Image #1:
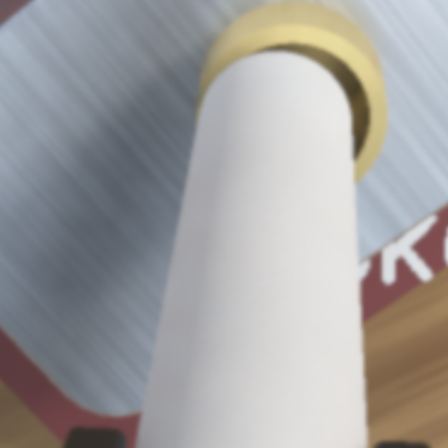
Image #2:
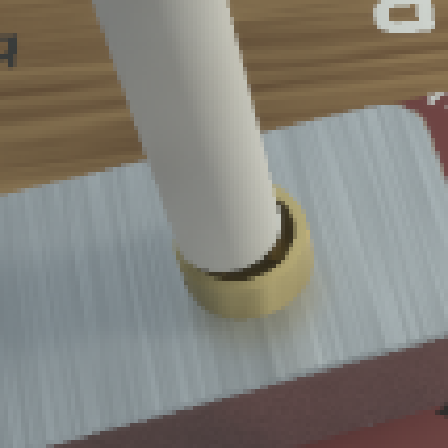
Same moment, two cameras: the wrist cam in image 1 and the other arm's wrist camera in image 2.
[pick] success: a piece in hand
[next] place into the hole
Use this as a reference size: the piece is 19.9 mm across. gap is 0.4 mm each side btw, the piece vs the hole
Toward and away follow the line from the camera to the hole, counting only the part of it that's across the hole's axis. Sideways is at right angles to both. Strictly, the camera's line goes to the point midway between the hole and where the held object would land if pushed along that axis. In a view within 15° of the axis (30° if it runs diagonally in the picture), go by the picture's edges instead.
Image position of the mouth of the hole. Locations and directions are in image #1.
[291, 118]
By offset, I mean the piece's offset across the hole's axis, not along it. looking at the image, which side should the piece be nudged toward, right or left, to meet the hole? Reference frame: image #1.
right
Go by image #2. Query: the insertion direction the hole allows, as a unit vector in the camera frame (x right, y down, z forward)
[-0.03, 0.60, 0.80]
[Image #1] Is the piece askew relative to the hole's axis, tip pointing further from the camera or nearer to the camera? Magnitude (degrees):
further, 1°
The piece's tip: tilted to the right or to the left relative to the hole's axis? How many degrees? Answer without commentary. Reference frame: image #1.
right, 1°
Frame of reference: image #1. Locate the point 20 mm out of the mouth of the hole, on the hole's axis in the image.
[291, 177]
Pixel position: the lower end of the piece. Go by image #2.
[228, 228]
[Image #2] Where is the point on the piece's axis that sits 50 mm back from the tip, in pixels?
[177, 57]
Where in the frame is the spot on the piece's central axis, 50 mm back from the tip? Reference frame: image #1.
[263, 290]
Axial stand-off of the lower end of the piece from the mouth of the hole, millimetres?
1.6 mm
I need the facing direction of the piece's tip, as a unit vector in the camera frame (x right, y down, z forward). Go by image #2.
[-0.02, 0.62, 0.79]
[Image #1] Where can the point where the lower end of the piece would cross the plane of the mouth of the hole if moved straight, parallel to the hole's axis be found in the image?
[275, 121]
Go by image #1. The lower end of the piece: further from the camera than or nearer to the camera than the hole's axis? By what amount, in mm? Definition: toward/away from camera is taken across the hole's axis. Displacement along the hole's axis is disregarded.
further, 0.4 mm
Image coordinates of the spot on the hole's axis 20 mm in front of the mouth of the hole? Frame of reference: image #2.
[223, 174]
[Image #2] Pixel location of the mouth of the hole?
[240, 234]
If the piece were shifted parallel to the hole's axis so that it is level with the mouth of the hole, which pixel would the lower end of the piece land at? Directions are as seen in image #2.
[229, 232]
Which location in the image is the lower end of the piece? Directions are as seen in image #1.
[275, 125]
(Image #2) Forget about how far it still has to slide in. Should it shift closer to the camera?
Yes
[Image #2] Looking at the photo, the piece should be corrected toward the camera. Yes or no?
Yes
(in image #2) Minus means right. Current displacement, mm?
1.9 mm
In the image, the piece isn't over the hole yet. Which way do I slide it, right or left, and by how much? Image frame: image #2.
Right, 1.9 mm
